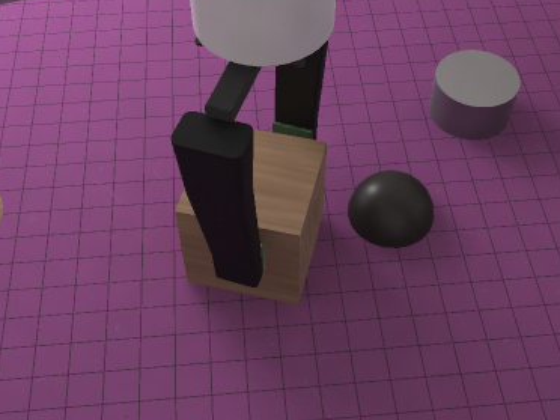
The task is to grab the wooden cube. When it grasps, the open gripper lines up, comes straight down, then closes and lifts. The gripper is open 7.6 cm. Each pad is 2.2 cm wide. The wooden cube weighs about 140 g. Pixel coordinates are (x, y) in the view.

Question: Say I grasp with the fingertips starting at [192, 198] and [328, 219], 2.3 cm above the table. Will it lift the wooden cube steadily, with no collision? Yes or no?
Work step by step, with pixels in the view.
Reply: Way in: clear.
The fingers overlap it by 3.9 cm from their tips.
Width at the pads: 6.2 cm
Once gripped, the pads press on it head-on.
Weight: about 140 g
Center of mass: [255, 213], 1.0 cm horizontally from the middle of where it's gripped
The pads can hold that.
Answer: Yes
